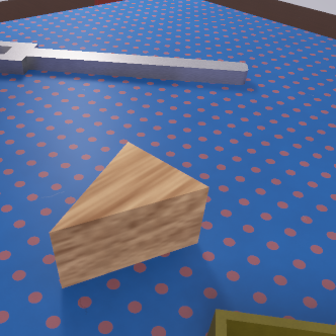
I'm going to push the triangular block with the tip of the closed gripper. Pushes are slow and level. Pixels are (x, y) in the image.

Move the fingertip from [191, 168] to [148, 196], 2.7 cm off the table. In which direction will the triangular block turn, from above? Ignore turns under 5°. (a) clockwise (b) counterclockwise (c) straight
c
